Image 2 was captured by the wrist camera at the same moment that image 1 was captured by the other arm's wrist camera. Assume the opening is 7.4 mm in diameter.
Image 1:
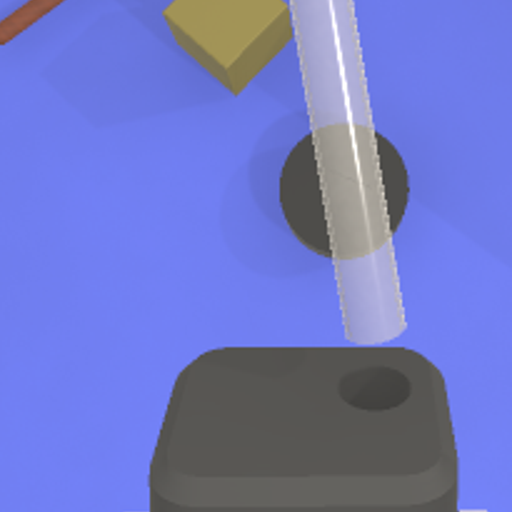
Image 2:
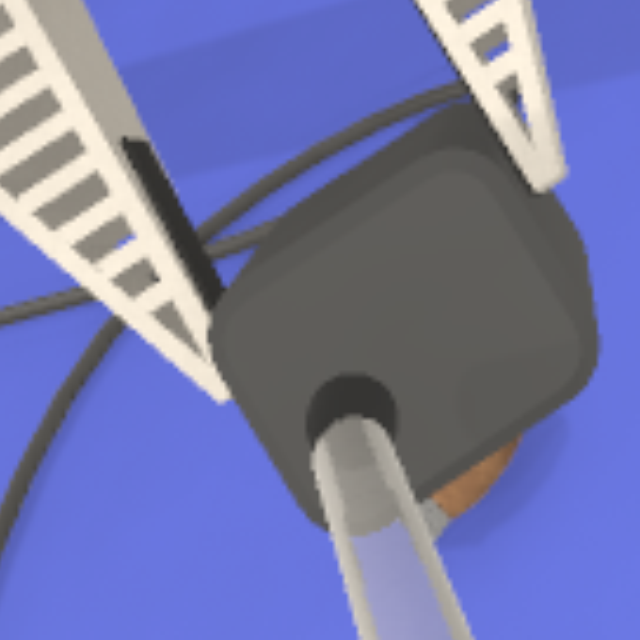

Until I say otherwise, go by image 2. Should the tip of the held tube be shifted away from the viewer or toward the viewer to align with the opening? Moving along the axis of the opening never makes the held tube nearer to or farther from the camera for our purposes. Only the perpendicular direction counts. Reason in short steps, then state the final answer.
Image 2: tip at [352, 457], opening at [352, 421]
Image 1: tip at [375, 330], opening at [374, 387]
Let g be the gap along the axis, d the offset away from image 2's camera, and s the offset to the right in image 2
s ≈ 0.9 mm
In image 2 it looks 2.4 mm out along the axis: 0.29 g + 0.96 d - 0.01 s = 2.4
In image 1 it looks 5.2 mm out along the axis: 0.83 g + 0.37 d + 0.42 s = 5.2
Solving: g = 5.4 mm, d = 0.9 mm
Answer: toward
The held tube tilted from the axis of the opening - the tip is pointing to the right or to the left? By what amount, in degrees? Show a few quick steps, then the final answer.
Tip at [352, 457]
30 mm back along its center line: [407, 616]
If it were straight, that would be at [302, 620]
The difference has a component of 99.6 px to the right
At about 16.72 px/mm, that's 99.6 / 16.72 = 6.0 mm
Its tail end leans asin(6.0 / 30) = 12° that way, so its tip points to the left
Answer: 12° left
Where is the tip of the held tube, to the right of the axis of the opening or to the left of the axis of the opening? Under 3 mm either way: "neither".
neither
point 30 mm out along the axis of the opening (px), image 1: [379, 96]
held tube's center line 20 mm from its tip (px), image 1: [343, 134]
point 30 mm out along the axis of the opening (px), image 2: [304, 566]
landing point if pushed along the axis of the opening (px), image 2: [359, 435]
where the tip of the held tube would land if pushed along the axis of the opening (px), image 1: [374, 379]
